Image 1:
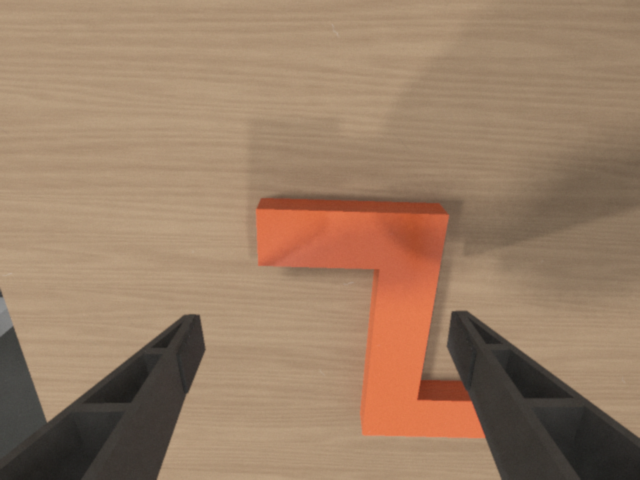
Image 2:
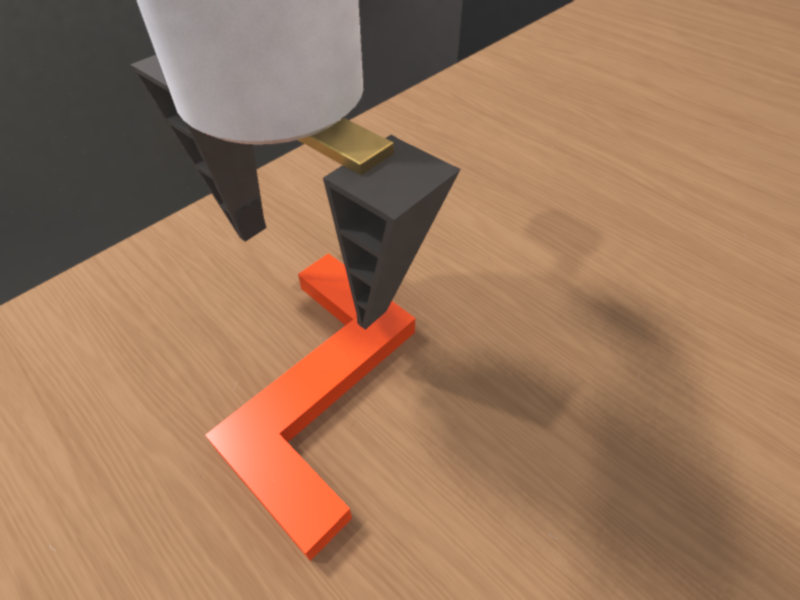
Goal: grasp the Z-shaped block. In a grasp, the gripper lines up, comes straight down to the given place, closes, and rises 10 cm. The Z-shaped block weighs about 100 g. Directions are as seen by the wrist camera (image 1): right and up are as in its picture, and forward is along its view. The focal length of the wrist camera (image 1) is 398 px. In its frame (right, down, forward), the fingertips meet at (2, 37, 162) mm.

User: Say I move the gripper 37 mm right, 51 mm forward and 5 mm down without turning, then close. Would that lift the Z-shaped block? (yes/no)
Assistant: yes

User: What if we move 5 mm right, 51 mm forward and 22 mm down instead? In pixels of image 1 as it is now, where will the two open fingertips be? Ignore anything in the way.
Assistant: (240, 351) and (427, 348)

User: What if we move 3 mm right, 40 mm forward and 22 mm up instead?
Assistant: (232, 270) and (429, 267)
